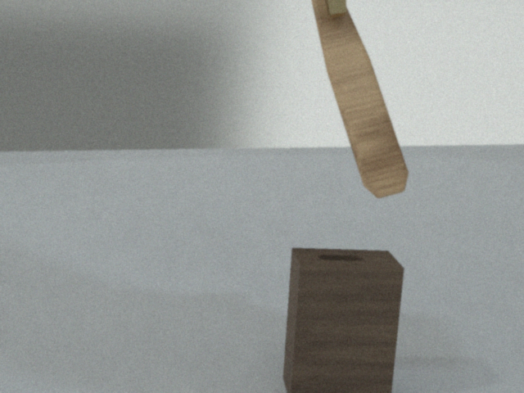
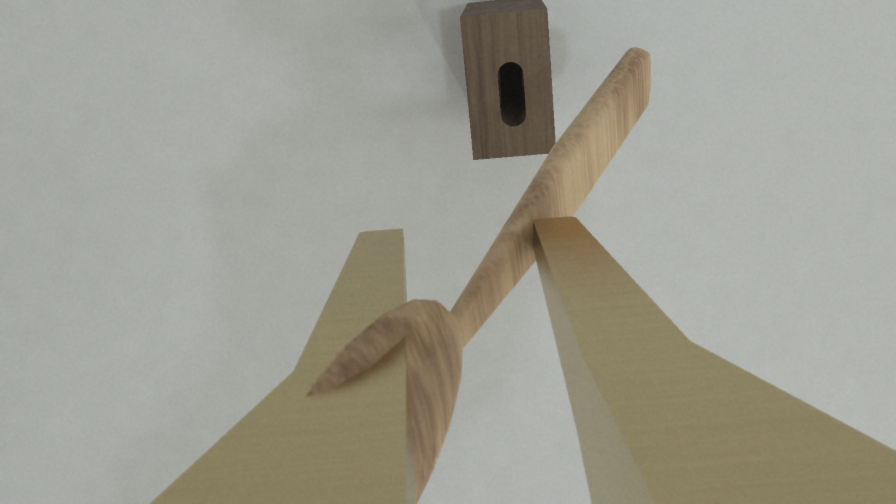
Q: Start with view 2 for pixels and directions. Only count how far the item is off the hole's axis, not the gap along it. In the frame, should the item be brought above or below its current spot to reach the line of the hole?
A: Below
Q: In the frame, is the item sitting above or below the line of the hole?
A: Above
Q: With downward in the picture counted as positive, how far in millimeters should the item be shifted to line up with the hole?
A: +8.5 mm
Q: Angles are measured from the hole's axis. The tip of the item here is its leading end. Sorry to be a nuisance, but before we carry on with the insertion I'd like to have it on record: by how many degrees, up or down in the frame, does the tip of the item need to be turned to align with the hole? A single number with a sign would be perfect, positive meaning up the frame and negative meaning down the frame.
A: -19°
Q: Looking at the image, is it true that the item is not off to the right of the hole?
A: No
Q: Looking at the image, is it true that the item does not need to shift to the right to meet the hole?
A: Yes
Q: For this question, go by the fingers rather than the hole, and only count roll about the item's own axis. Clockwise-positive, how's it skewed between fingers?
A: -8°
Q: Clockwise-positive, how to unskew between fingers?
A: +8°
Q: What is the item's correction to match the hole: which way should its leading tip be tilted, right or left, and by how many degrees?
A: Left, 25 degrees
